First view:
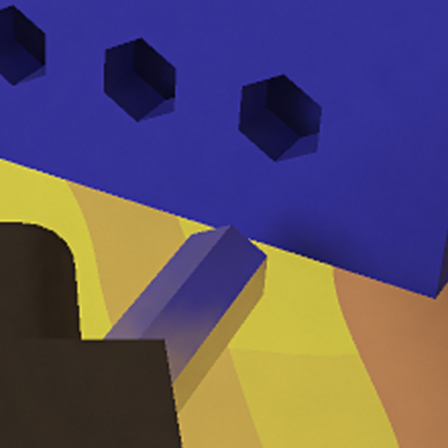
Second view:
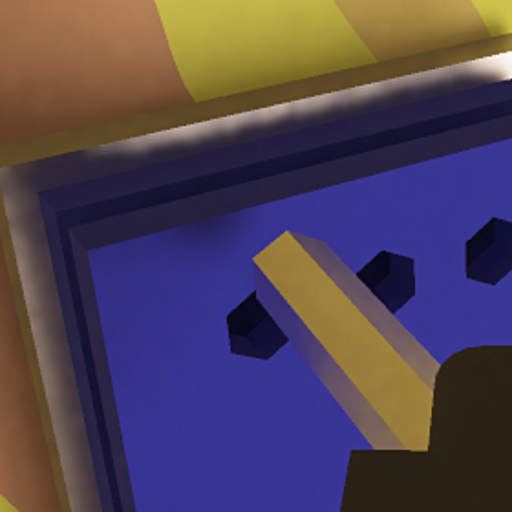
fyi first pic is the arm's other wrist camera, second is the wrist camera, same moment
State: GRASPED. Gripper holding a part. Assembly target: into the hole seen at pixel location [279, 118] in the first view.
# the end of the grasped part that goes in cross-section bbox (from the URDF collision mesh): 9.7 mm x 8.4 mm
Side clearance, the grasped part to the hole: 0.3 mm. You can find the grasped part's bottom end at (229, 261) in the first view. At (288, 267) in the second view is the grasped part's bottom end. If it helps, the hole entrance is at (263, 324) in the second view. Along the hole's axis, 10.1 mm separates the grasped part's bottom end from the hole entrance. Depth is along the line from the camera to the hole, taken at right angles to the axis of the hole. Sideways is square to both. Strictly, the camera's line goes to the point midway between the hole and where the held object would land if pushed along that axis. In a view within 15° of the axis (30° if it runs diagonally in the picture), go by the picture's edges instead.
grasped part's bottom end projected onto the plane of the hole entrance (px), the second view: (250, 233)
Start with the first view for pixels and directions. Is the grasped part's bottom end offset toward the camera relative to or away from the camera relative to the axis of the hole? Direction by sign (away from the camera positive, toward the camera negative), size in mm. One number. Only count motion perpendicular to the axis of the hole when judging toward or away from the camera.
10.1
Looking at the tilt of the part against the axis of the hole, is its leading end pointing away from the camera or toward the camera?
away
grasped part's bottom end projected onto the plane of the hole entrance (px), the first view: (270, 220)
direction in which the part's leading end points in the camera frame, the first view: [0.50, -0.43, 0.75]
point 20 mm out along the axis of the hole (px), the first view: (190, 198)
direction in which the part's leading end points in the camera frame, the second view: [-0.48, -0.44, 0.76]
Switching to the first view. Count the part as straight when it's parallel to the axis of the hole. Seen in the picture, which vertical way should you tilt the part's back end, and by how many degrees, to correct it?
Up, 3.9°
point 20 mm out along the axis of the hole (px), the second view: (339, 400)
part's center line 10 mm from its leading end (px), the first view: (192, 309)
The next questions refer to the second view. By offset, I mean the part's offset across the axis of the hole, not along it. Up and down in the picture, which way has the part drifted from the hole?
Up
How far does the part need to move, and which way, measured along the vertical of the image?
6.8 mm toward the bottom
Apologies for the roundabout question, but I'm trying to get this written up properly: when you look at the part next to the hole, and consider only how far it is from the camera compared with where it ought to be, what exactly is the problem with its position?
It's too close to the camera
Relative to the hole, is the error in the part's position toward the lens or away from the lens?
Toward the lens
